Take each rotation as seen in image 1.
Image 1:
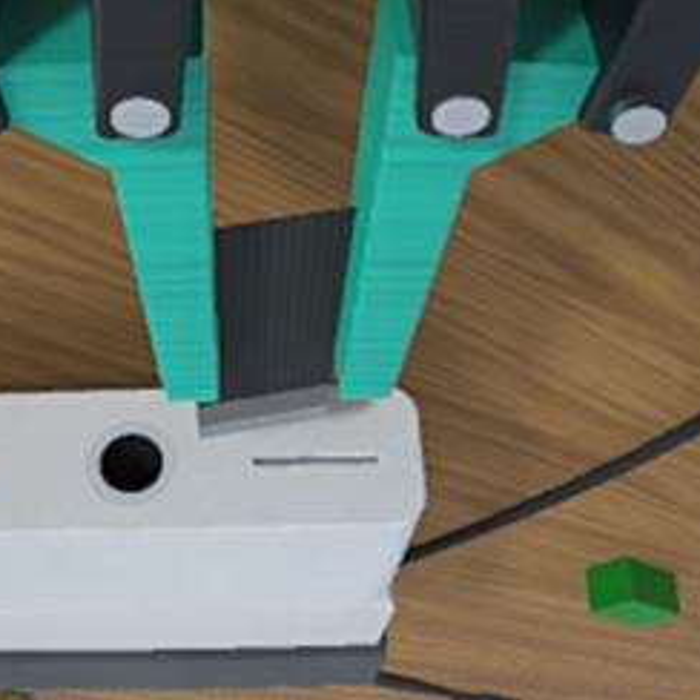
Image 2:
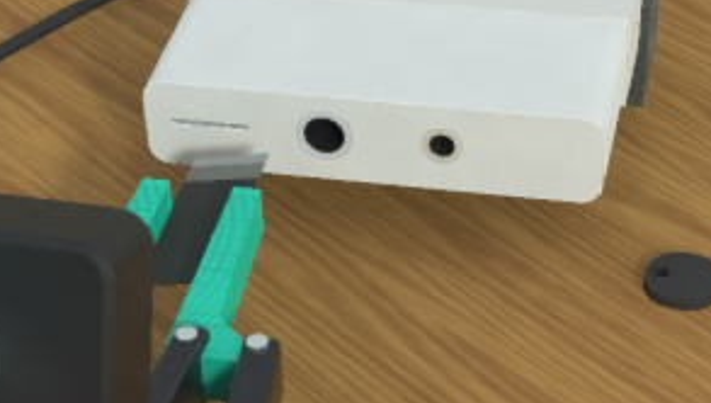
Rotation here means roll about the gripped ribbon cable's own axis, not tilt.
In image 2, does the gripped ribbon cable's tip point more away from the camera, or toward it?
Away

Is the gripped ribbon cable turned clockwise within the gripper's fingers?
No
